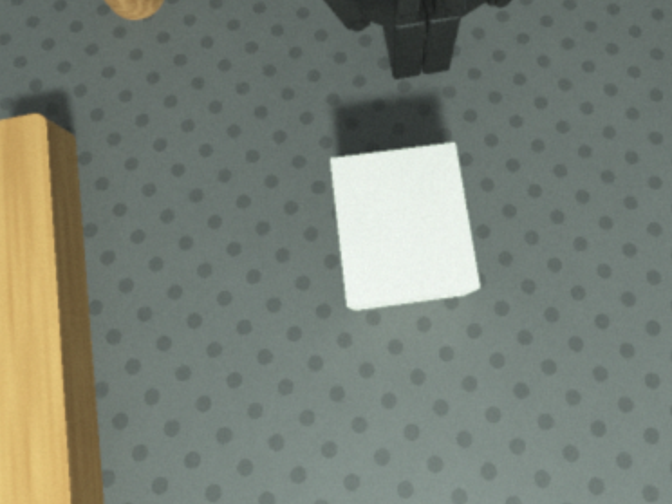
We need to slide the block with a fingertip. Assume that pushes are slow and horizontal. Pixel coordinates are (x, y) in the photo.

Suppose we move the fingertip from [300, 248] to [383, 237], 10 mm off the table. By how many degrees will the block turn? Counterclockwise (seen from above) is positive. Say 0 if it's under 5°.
0
